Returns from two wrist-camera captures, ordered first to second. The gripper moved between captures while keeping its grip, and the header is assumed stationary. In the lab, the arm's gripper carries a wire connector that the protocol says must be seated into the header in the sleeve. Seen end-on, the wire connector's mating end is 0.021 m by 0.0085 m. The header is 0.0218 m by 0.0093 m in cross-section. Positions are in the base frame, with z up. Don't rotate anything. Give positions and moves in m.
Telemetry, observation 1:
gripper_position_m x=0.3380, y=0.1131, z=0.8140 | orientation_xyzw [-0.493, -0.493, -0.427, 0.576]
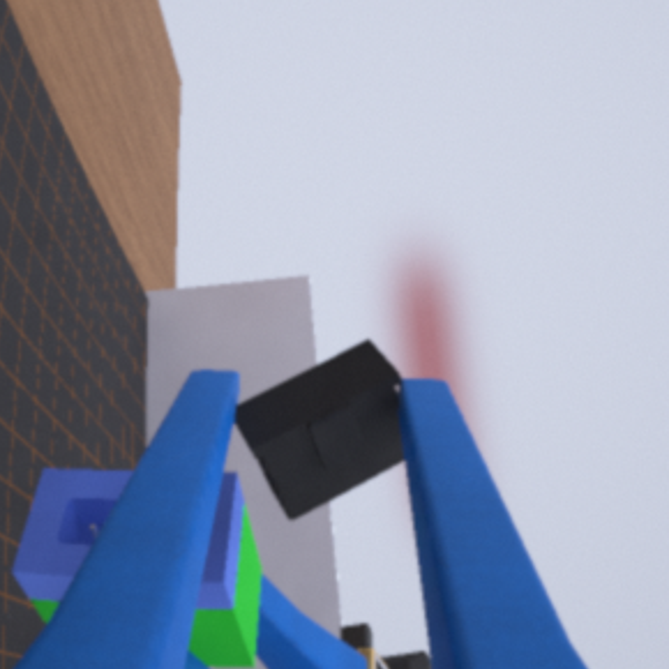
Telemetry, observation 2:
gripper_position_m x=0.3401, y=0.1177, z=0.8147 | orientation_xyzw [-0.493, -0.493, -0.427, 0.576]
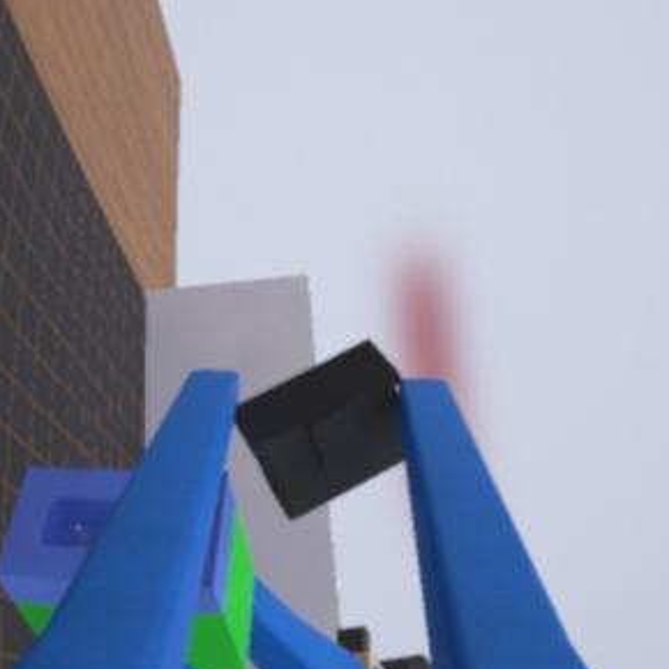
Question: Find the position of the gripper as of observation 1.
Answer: x=0.3380, y=0.1131, z=0.8140
